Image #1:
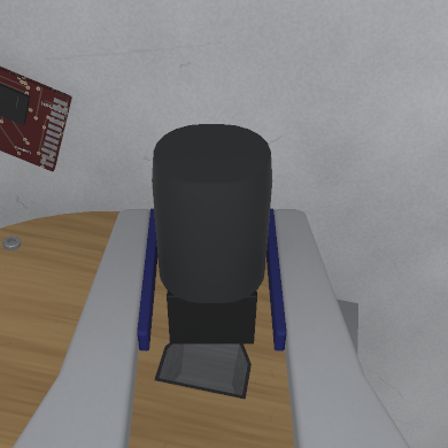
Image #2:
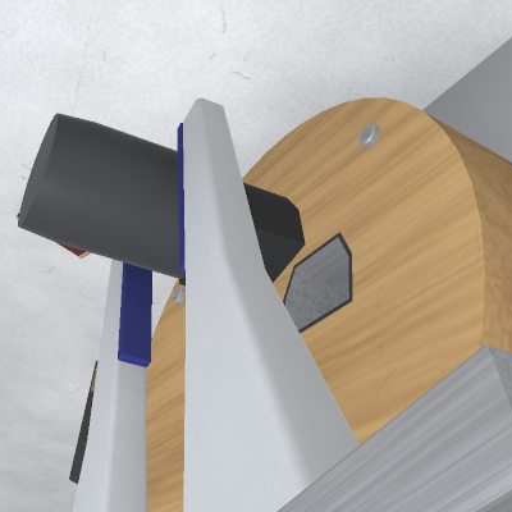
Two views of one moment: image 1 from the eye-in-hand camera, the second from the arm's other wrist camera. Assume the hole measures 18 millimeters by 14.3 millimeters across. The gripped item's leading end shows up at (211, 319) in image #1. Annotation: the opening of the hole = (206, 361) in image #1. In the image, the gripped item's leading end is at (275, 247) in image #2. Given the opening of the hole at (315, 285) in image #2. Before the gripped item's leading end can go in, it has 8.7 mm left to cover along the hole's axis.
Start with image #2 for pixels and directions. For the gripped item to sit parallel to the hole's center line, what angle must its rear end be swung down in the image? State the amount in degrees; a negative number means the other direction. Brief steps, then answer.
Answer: Tip at (275, 247)
30 mm back along its center line: (118, 196)
If it were straight, that would be at (126, 177)
The difference has a component of 20.5 px down in the image
At about 6.03 px/mm, that's 20.5 / 6.03 = 3.4 mm
Its rear end leans asin(3.4 / 30) = 7° that way, so its tip points up in the image
=> -7
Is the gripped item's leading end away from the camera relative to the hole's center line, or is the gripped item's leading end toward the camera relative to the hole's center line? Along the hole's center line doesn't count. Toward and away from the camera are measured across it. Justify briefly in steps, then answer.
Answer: Image #2: tip at (275, 247), hole at (315, 285)
Image #1: tip at (211, 319), hole at (206, 361)
Let g be the gap along the axis, d the offset away from image #2's camera, and s the offset downward in image #2
s ≈ -3.1 mm
In image #2 it looks 9.1 mm out along the axis: 0.87 g + 0.5 d + 0.01 s = 9.1
In image #1 it looks -0.1 mm across the axis (right is positive): -0.7 d - 0.71 s = -0.1
Solving: g = 8.6 mm, d = 3.3 mm
=> Away
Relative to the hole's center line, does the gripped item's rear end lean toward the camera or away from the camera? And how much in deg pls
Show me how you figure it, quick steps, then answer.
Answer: Tip at (275, 247)
30 mm back along its center line: (118, 196)
If it were straight, that would be at (126, 177)
The difference has a component of 0.4 px away from the camera
At about 1.39 px/mm, that's 0.4 / 1.39 = 0.3 mm
Its rear end leans asin(0.3 / 30) = 1° that way, so its tip points toward the camera
=> 1° away
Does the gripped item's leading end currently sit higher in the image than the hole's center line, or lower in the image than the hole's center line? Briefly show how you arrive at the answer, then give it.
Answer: Tip at (275, 247), hole at (315, 285)
Gap along the axis ≈ 8.7 mm
Pushed straight in, it lands at (314, 265)
Its miss has a component of 17.2 px up in the image
Scale that way ≈ 5.57 px/mm
Offset = 17.2 / 5.57 = 3.1 mm
=> Higher
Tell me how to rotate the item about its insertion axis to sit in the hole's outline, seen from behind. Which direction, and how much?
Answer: Clockwise, 10 degrees
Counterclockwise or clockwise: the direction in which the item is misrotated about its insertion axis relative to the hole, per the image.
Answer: counterclockwise
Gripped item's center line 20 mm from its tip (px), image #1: (212, 253)
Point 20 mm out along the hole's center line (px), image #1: (215, 296)
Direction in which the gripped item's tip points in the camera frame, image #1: [-0.01, 0.73, 0.68]
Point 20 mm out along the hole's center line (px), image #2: (220, 241)
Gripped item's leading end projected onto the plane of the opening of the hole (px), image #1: (208, 345)
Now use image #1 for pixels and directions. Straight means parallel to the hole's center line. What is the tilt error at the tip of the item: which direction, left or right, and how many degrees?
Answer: Right, 5°
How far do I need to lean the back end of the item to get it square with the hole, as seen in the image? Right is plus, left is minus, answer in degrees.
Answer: 5°
